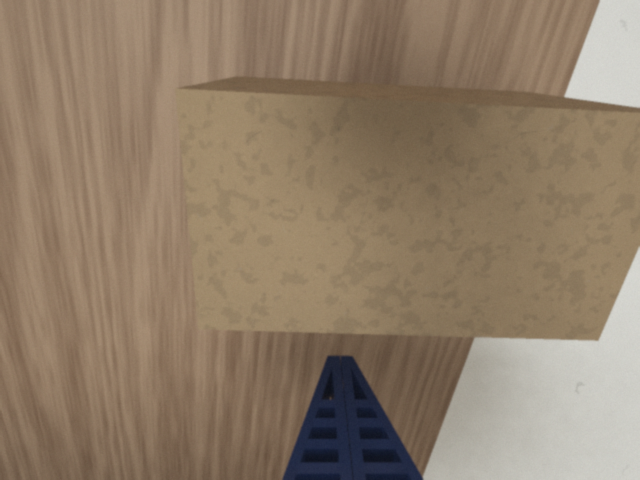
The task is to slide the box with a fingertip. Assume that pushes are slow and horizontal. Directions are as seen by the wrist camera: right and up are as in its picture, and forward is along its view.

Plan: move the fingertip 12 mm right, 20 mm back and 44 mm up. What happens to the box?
It slides along with almost no turn.

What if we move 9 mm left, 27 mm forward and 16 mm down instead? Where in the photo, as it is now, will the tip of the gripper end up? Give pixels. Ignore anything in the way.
(311, 388)

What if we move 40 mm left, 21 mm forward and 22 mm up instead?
(227, 290)
